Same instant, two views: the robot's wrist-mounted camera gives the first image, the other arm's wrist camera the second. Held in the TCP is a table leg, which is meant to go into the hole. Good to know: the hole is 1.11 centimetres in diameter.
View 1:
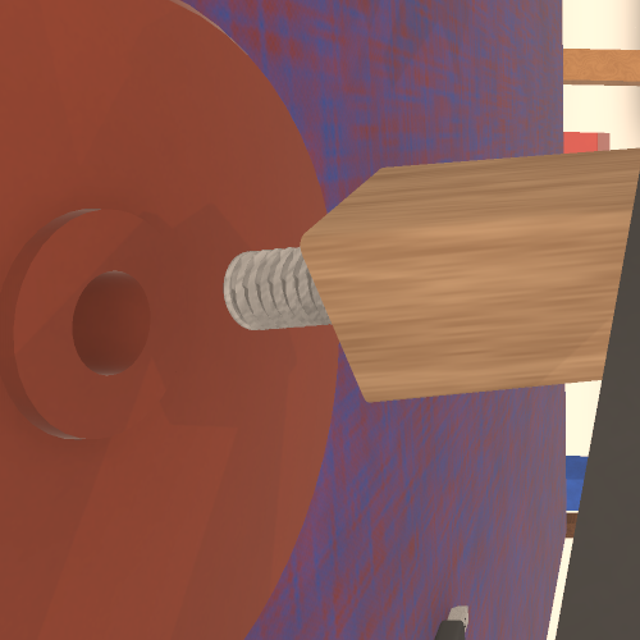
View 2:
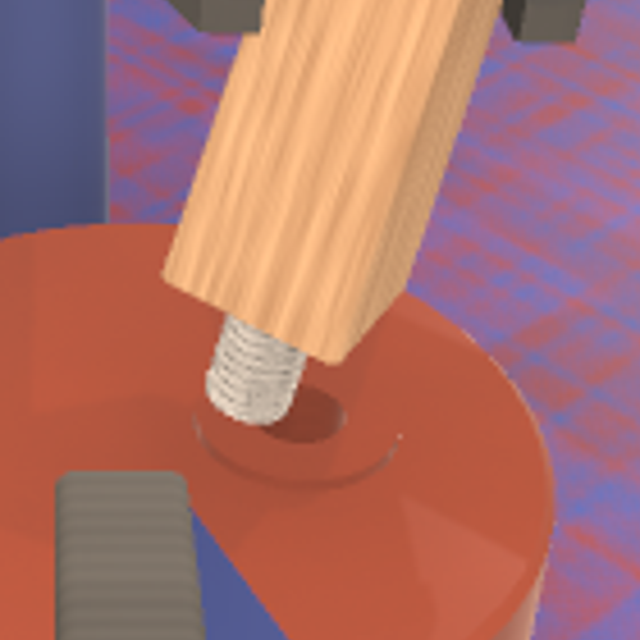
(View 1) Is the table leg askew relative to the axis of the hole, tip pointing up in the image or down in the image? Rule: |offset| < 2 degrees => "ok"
down
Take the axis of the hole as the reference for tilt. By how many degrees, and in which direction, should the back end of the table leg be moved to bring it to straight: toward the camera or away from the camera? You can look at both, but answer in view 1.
10°, away from the camera
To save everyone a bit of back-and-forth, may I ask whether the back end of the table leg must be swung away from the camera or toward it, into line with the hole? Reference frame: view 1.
Away
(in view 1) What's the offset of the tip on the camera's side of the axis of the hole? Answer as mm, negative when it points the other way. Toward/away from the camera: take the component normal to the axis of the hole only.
-10
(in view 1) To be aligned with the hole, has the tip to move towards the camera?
yes
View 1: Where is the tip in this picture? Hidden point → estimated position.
[251, 290]
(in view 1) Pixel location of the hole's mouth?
[114, 322]
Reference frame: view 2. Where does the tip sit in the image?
[246, 397]
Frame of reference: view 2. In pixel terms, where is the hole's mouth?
[297, 413]
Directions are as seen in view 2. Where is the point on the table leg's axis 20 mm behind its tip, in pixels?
[294, 254]
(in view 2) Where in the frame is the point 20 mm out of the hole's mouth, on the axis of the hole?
[312, 275]
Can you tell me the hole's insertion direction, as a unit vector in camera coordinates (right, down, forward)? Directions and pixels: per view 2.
[-0.02, 0.82, 0.58]
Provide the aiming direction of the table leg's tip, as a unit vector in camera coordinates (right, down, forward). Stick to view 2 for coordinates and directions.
[-0.21, 0.80, 0.56]
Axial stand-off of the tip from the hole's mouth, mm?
9 mm
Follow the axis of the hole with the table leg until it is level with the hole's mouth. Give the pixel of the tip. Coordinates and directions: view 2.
[241, 456]
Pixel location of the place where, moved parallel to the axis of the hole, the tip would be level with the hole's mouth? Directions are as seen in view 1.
[178, 290]
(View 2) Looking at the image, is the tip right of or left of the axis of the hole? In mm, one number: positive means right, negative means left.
-6
